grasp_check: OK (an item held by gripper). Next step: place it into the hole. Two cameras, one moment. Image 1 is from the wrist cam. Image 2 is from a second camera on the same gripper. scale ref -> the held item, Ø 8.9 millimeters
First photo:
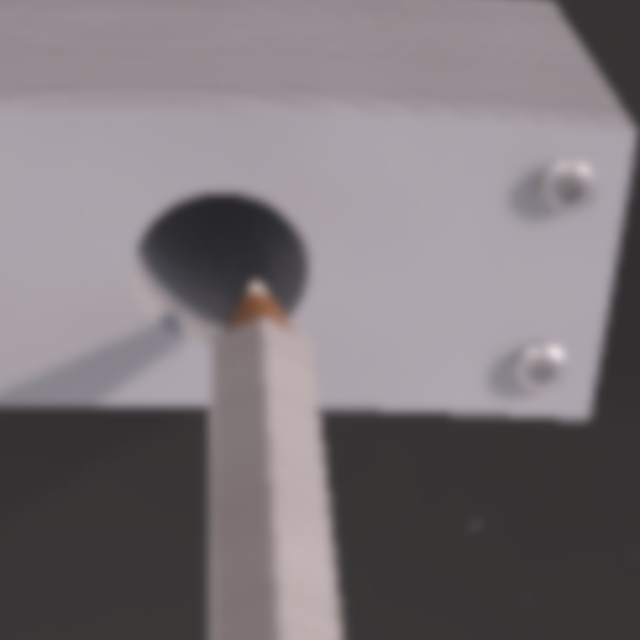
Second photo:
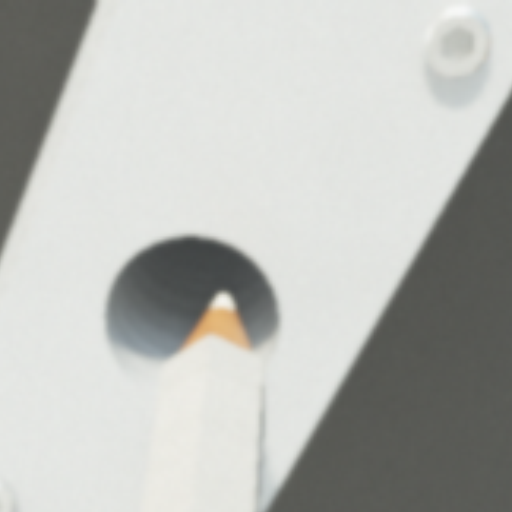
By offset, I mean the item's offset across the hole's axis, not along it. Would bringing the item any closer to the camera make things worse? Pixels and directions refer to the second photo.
Yes

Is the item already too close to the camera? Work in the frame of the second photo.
Yes

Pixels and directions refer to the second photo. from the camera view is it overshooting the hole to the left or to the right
to the right

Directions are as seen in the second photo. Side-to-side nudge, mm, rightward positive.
-2.5 mm

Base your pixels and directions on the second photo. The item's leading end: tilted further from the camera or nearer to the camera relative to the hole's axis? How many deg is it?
0 degrees

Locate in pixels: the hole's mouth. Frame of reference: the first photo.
(221, 270)

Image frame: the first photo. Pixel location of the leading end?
(256, 287)

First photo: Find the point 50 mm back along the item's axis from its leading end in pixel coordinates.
(273, 634)

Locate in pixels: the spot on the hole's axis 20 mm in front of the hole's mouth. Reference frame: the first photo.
(221, 380)

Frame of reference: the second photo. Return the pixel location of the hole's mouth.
(191, 323)

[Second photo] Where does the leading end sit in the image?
(223, 300)

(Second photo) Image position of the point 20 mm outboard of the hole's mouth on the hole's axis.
(176, 449)

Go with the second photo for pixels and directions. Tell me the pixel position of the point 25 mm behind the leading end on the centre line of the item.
(207, 461)

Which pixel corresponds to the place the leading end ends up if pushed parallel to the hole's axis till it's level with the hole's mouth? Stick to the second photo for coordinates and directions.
(223, 299)

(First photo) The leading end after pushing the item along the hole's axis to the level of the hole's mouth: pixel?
(256, 287)

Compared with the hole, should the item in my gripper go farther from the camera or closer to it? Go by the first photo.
It should go closer to the camera.

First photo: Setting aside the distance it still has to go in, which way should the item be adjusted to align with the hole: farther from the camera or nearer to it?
Nearer
